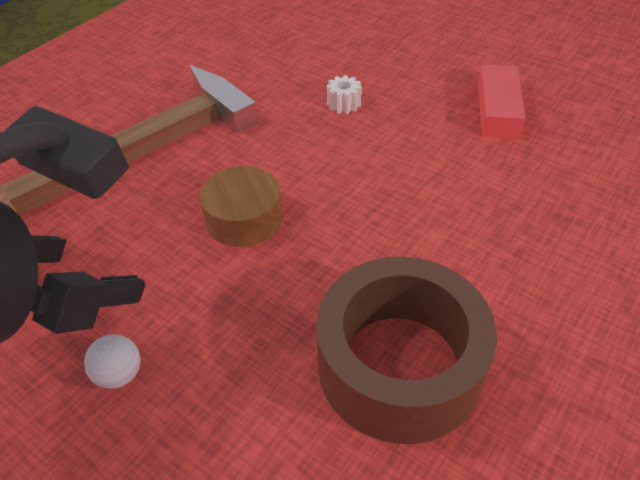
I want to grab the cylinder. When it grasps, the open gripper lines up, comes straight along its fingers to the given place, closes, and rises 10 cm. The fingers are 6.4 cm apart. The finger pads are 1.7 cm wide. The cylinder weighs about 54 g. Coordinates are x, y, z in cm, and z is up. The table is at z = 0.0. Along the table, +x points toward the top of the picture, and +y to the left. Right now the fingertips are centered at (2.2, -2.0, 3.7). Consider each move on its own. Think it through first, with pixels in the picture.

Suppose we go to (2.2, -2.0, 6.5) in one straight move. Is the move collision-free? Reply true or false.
Path of the gripper's tip: (97, 268) to (84, 241)
Height above the table: 3.7 cm to 6.5 cm
Nothing is in the way.
Answer: true

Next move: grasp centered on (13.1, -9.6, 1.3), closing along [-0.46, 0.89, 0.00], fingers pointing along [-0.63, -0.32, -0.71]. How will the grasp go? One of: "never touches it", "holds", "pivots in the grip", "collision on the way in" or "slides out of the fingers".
Open fingertips: (191, 197) and (263, 172)
Their height above the table: 1.3 cm
Way in: clear.
The fingers overlap it by 1.0 cm from their tips.
They meet a corner or a slope.
That's too steep for friction to hold.
Answer: slides out of the fingers
